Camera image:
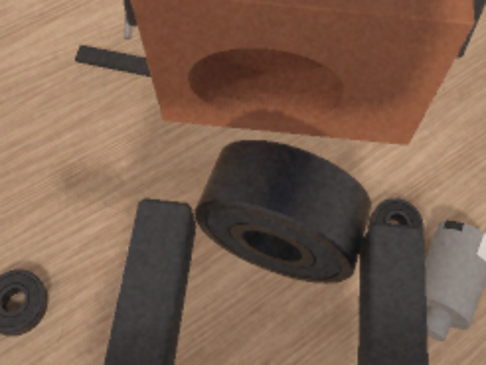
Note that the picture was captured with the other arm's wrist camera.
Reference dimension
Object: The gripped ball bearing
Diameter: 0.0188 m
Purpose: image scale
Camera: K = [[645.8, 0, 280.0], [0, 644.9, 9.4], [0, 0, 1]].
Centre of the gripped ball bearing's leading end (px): [293, 184]
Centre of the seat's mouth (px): [266, 88]
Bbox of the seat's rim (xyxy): [188, 48, 345, 121]
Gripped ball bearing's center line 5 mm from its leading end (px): [279, 223]
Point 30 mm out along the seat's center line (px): [235, 360]
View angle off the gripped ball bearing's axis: 67 deg
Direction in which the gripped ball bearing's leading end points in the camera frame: [0.32, -0.73, 0.60]
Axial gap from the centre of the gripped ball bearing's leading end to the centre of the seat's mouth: 11.0 mm
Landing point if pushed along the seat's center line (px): [300, 99]
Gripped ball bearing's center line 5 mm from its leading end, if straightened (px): [289, 227]
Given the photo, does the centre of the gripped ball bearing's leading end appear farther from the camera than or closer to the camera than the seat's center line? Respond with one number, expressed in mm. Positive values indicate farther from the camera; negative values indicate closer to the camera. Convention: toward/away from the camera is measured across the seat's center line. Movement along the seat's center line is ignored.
2.2
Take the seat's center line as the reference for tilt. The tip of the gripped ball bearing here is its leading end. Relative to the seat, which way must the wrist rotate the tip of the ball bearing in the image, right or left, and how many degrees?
Left, 14 degrees
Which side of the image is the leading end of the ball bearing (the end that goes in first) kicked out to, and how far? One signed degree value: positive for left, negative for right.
-14°
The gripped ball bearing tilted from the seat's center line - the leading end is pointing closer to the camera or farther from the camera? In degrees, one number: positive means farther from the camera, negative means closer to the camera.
5
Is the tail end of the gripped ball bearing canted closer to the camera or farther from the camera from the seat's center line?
Closer
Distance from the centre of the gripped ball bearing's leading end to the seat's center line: 4.9 mm
